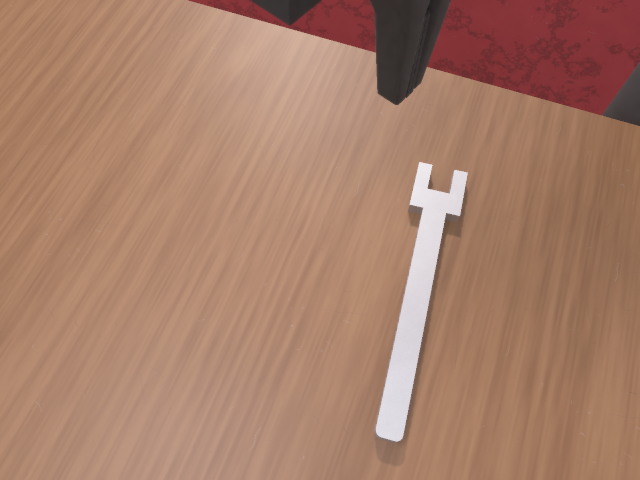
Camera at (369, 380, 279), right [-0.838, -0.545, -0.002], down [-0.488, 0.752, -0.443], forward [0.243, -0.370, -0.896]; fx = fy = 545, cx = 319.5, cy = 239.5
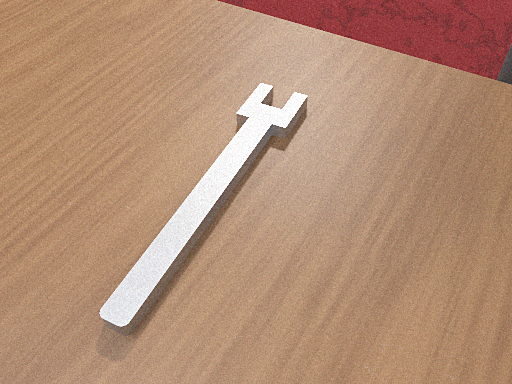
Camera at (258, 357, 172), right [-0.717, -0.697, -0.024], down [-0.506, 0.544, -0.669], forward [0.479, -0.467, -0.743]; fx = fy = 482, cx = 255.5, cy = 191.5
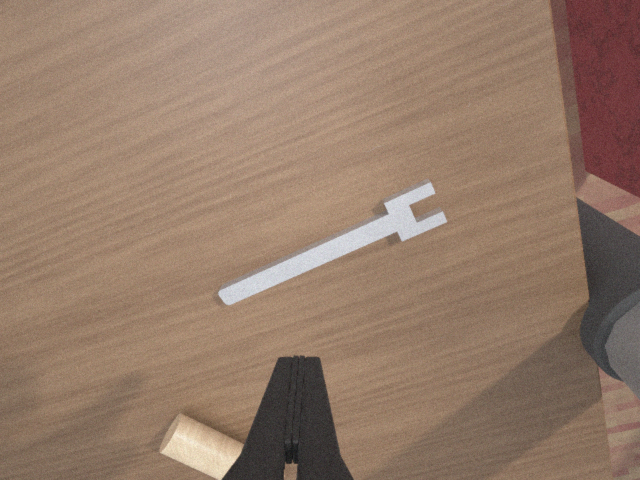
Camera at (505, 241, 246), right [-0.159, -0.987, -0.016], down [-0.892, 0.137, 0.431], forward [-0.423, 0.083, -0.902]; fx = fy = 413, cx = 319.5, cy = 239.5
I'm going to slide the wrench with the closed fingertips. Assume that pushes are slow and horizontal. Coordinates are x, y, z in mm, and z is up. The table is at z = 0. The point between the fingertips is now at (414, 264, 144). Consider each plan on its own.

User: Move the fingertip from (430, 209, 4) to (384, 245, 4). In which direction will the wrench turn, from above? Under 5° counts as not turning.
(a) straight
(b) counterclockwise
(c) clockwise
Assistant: c

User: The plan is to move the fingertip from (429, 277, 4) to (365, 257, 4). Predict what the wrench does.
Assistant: It slides, and turns counterclockwise by about 20° (seen from above).

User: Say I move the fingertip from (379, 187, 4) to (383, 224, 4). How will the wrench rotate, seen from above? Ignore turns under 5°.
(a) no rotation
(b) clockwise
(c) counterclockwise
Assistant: a

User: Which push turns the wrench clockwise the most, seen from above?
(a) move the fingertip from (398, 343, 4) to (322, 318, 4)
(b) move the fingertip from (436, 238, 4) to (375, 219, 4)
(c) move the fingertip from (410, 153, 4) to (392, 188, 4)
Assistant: (b)

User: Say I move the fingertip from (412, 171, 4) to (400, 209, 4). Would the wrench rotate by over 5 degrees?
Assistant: No.

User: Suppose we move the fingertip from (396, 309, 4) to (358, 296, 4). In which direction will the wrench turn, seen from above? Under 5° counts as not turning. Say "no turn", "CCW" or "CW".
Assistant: CCW

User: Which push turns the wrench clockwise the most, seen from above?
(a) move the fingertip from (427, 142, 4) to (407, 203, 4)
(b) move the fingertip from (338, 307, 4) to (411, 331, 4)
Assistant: (b)

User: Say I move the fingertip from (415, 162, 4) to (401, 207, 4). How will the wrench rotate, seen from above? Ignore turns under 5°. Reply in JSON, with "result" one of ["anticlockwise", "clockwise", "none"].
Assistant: {"result": "none"}

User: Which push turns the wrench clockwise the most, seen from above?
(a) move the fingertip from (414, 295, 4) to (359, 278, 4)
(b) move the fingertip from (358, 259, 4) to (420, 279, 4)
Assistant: (b)
